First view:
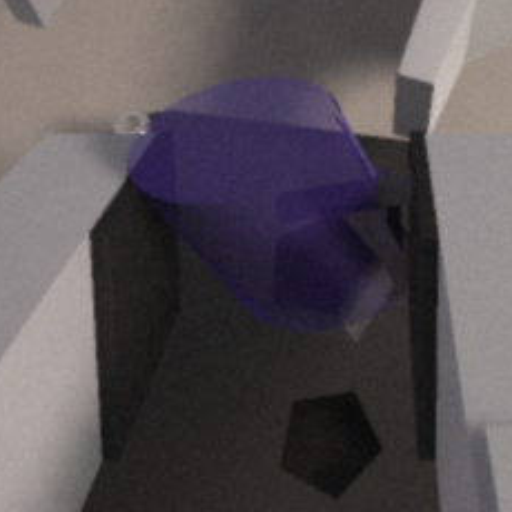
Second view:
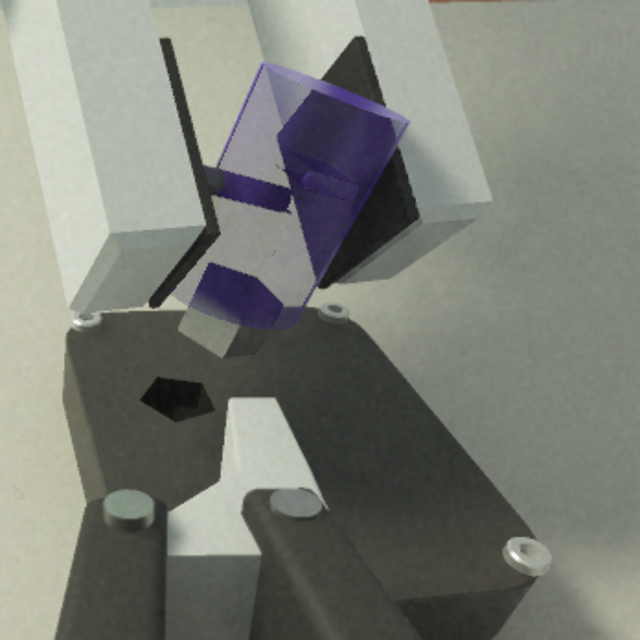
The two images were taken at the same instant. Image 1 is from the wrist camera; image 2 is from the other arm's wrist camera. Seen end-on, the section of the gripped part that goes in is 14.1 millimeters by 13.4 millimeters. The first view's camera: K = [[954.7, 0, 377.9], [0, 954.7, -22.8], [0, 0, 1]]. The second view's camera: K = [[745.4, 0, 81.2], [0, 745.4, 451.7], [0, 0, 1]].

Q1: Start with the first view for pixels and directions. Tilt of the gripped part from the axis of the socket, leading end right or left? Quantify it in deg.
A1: 16 degrees right

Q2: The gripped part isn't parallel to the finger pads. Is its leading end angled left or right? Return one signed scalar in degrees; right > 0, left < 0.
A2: 16

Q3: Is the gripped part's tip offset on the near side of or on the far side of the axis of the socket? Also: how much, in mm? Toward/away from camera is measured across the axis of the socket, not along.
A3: 11.7 mm to the far side

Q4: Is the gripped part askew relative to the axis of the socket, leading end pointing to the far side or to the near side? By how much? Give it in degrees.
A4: 3 degrees to the near side

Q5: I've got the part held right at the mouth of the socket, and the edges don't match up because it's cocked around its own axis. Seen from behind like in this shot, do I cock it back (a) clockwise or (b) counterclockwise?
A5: a
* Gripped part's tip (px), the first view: (341, 294)
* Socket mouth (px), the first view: (329, 440)
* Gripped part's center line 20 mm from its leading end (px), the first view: (291, 221)
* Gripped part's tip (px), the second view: (214, 336)
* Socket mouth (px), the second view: (178, 398)
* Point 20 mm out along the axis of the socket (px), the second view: (194, 307)
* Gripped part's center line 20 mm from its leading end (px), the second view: (272, 221)
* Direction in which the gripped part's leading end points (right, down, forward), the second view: [-0.33, 0.76, 0.57]
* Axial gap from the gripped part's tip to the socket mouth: 21.6 mm
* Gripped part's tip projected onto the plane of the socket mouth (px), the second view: (193, 438)
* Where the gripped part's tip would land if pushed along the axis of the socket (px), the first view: (345, 355)
